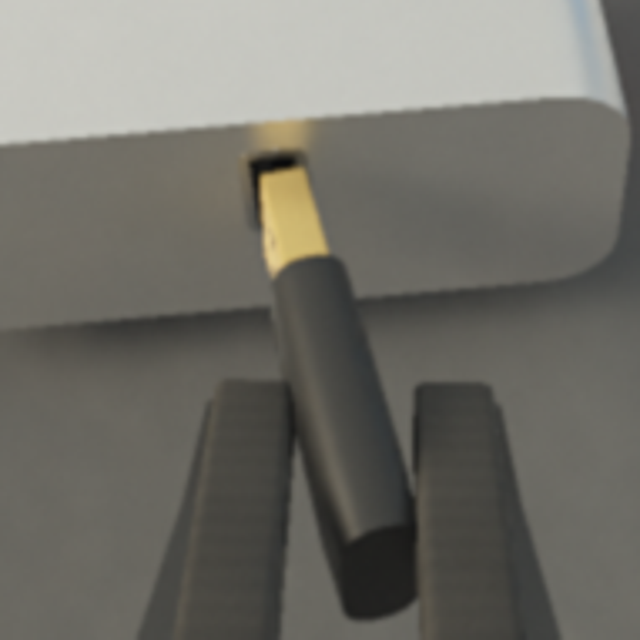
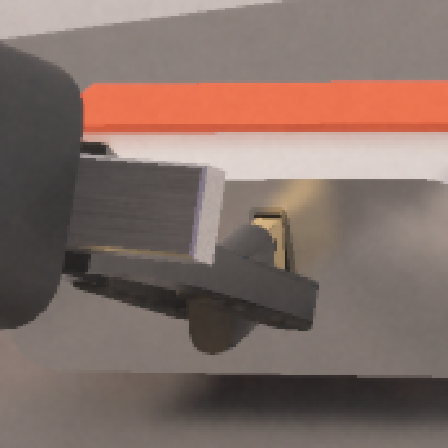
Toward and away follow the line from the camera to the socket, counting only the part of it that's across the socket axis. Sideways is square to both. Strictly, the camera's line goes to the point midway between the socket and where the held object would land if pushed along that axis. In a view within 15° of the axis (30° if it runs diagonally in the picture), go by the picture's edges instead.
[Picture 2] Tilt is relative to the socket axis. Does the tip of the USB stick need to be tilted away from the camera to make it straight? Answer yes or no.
no
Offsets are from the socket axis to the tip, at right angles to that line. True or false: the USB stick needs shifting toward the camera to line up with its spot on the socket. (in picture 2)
False
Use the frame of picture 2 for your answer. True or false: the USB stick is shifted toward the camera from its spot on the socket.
True
